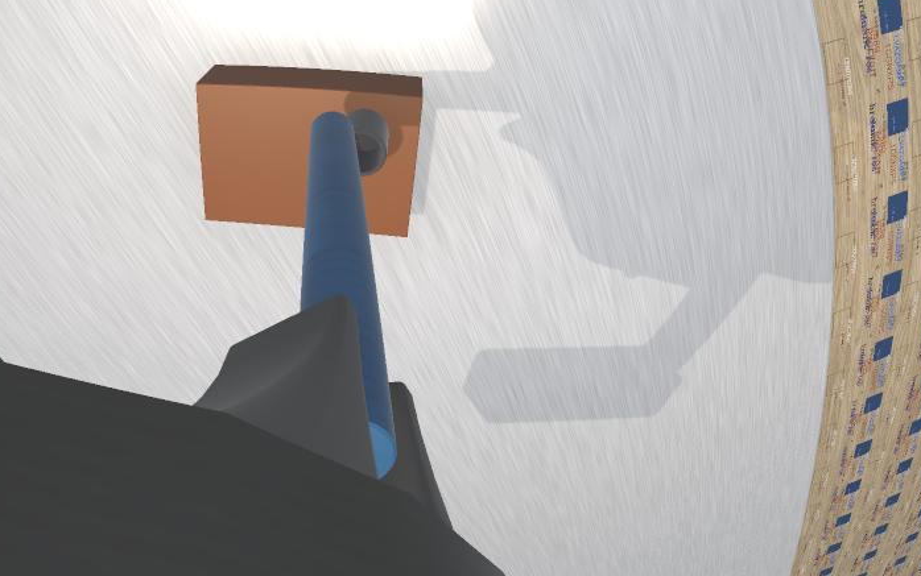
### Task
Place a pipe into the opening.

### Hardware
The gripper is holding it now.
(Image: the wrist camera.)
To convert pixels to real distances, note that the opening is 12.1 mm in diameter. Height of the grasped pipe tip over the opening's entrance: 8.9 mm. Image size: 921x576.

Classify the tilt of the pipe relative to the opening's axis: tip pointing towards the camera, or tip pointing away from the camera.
away

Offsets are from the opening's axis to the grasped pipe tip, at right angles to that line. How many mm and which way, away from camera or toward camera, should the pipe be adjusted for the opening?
8.2 mm away from the camera.

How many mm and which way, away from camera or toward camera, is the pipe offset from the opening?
8.2 mm toward the camera.

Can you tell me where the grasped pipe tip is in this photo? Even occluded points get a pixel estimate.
(332, 131)

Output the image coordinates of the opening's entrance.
(360, 153)

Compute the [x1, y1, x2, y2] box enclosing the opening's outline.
[338, 133, 381, 172]

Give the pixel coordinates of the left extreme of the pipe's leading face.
(310, 127)

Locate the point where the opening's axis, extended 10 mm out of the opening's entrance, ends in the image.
(357, 168)

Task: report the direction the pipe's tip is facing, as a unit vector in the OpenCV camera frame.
[0.00, -0.56, 0.83]

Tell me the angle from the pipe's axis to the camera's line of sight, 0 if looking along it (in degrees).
17°

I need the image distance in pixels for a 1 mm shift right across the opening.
3.6

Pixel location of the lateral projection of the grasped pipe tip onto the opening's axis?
(357, 166)

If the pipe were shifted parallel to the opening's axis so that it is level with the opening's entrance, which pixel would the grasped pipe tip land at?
(335, 119)
